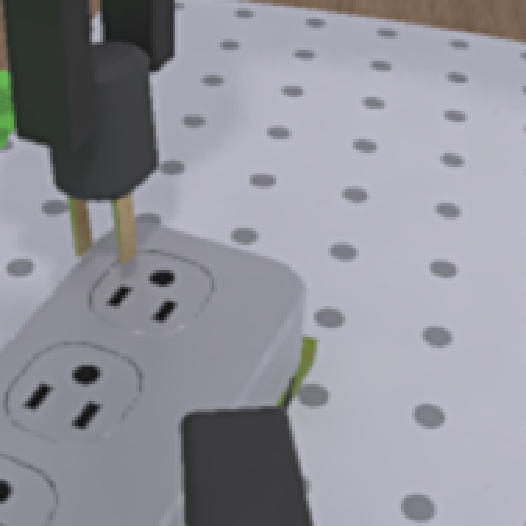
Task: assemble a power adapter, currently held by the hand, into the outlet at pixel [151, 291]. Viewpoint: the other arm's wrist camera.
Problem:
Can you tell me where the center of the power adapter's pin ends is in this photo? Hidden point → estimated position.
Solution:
(116, 246)

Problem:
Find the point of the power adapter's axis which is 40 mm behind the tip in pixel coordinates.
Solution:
(97, 98)

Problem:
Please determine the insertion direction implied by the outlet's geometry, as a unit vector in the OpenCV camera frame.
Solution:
[-0.01, 0.71, 0.70]

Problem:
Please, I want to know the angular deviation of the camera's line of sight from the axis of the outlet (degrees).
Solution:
49°

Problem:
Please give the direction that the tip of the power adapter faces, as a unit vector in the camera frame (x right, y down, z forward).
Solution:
[0.08, 0.83, 0.55]

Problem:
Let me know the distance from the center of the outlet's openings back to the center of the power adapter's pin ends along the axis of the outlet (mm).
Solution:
5.8 mm

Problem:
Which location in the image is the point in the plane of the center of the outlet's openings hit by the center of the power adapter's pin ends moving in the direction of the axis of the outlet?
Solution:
(117, 264)

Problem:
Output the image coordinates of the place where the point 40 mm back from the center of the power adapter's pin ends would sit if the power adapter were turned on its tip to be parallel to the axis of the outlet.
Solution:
(110, 111)

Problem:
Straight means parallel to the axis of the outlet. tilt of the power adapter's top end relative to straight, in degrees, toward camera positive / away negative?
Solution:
-11°

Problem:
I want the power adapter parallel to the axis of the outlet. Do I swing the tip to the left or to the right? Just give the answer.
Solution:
Left

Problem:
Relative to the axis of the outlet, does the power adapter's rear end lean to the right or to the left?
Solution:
Left

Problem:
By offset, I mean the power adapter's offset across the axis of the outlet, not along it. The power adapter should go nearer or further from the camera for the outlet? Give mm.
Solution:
Nearer, 11.1 mm.

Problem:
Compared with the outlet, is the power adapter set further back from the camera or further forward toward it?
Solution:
Further back
